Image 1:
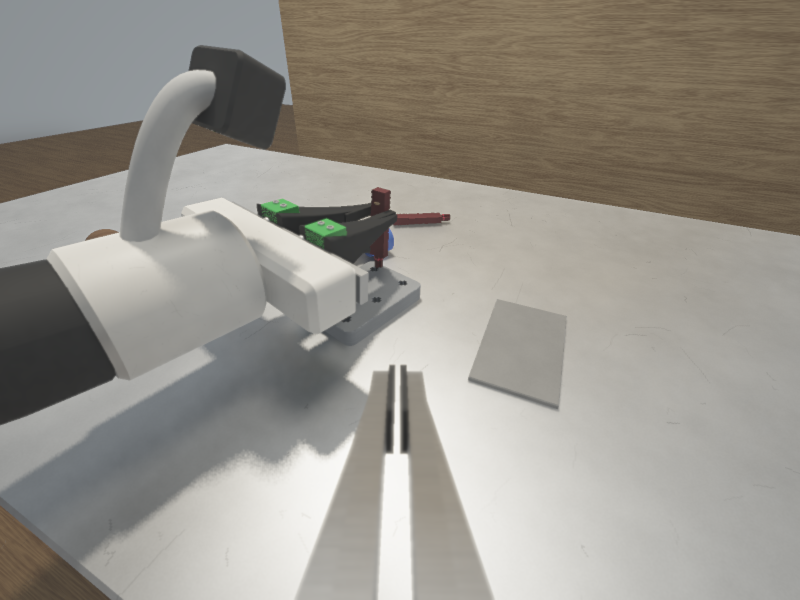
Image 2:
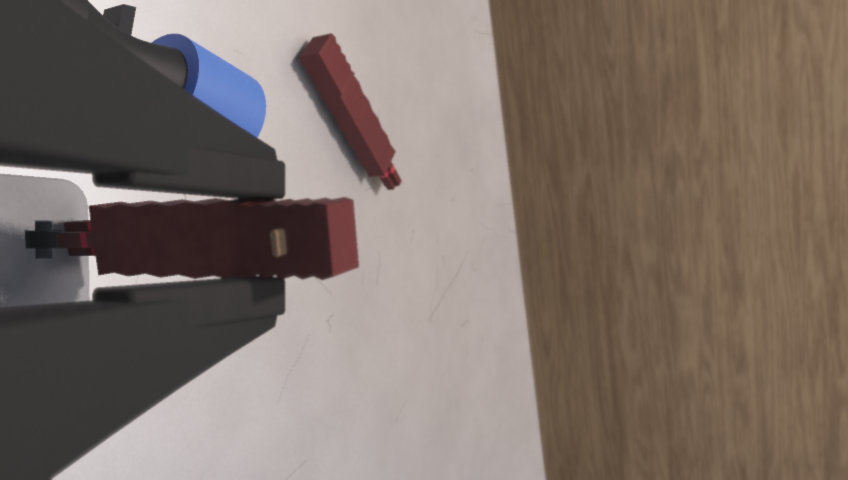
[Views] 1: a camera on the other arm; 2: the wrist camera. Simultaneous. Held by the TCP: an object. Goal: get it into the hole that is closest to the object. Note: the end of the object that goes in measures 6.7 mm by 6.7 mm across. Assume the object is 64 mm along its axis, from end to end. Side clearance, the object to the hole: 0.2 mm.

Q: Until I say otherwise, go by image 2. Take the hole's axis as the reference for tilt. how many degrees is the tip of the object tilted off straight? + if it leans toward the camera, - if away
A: +2°
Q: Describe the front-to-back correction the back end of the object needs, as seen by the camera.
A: Leaning toward the camera
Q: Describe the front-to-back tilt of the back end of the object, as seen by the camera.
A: Leaning away from the camera
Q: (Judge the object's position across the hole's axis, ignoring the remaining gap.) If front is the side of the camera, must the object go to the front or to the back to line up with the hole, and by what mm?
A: To the front, 5.6 mm.
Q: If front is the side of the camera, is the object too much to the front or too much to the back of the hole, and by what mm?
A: Too much to the back, 5.6 mm.
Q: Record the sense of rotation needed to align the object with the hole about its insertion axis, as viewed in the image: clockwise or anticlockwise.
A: clockwise
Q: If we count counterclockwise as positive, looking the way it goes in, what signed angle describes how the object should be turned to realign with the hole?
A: -9°
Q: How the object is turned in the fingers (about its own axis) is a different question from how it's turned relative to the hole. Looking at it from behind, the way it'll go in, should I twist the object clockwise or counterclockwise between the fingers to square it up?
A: clockwise
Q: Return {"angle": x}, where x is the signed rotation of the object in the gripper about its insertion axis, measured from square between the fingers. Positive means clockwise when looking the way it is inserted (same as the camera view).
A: {"angle": -9}
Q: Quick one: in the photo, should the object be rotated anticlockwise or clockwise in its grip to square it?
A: It should be rotated clockwise in its grip.
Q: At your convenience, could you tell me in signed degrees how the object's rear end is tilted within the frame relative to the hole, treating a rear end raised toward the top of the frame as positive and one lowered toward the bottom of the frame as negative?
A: -2°
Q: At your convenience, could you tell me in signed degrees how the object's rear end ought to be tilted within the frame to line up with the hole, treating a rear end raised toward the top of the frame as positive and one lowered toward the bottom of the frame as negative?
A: +2°
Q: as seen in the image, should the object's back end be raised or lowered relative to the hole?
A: it should be raised.
